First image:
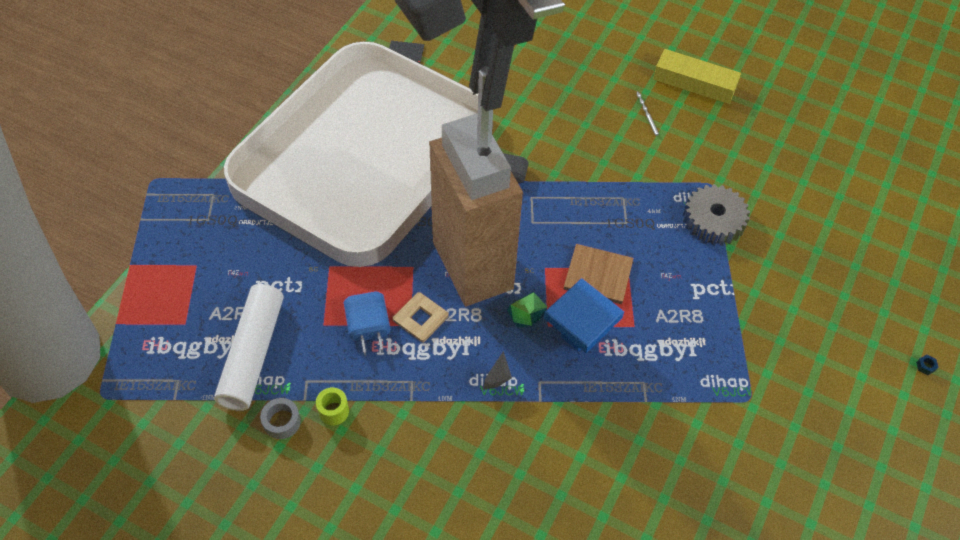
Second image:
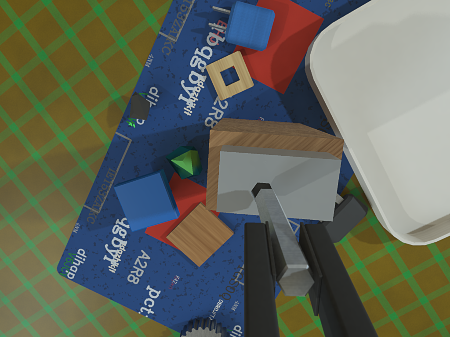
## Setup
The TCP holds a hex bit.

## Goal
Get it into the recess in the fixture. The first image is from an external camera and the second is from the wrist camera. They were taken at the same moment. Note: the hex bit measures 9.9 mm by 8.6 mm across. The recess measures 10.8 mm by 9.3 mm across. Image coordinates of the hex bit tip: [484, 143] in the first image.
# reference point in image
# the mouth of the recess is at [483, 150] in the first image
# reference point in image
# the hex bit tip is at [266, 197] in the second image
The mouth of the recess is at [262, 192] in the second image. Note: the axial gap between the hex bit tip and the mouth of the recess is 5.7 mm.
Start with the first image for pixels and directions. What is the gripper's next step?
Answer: Tilt the hex bit's tail end 2° to the near side, pivoting on its tip. Twist it 4° clockwise, as seen from its tail end. Move the hex bit 1.4 mm to the near side. Then push it straight in.
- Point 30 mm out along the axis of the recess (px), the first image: [485, 120]
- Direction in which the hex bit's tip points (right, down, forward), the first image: [-0.03, 0.58, 0.81]
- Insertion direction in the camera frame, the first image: [-0.02, 0.55, 0.84]
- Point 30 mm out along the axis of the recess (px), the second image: [267, 215]
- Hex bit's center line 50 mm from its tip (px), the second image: [286, 253]
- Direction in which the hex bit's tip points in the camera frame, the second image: [0.02, -0.23, 0.97]
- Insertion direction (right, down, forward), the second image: [0.06, -0.20, 0.98]
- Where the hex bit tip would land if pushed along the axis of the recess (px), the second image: [265, 194]
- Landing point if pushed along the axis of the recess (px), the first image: [483, 149]

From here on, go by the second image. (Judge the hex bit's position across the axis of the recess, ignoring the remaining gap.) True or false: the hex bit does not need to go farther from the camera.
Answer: True
